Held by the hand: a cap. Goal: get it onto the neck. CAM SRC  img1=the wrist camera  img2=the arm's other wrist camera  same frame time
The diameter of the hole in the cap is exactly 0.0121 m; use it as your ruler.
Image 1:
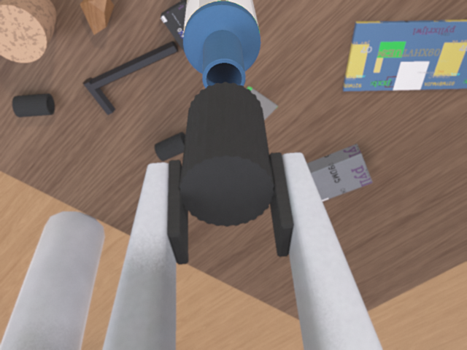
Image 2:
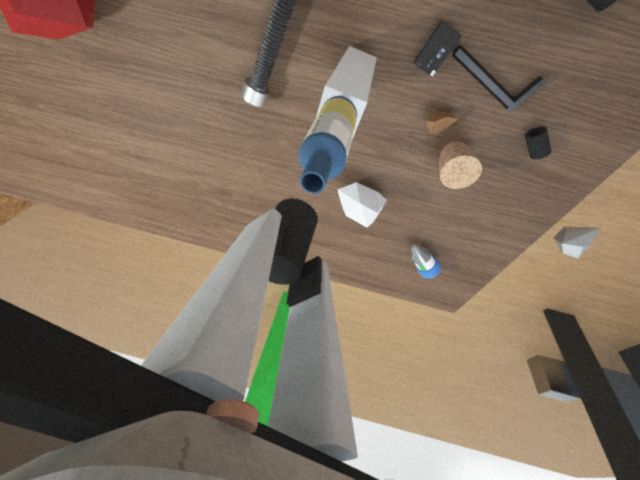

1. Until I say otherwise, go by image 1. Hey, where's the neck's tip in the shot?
[224, 79]
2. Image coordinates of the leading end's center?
[225, 116]
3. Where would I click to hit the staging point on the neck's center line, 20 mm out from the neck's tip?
[226, 125]
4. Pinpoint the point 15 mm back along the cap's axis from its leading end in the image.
[226, 159]
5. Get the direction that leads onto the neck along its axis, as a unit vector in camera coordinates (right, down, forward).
[-0.04, -0.66, 0.75]
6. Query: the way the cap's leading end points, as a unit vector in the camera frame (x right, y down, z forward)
[-0.02, -0.63, 0.77]
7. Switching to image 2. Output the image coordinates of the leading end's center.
[296, 215]
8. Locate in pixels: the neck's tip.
[312, 183]
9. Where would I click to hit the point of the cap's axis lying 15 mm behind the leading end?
[283, 246]
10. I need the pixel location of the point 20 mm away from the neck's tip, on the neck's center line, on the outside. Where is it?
[300, 214]
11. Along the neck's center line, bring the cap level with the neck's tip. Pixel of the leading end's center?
[308, 185]
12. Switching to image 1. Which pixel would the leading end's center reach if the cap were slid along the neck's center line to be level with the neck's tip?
[223, 72]
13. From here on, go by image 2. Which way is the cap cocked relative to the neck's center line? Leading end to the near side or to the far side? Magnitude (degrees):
Near side, 2°
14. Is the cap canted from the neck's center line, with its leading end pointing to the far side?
No
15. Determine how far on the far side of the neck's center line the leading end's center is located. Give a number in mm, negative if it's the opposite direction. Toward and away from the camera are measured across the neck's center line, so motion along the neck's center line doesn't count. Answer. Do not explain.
2
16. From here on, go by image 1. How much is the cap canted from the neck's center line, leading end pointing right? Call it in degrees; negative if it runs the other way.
1
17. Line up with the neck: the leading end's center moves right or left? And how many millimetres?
0 mm
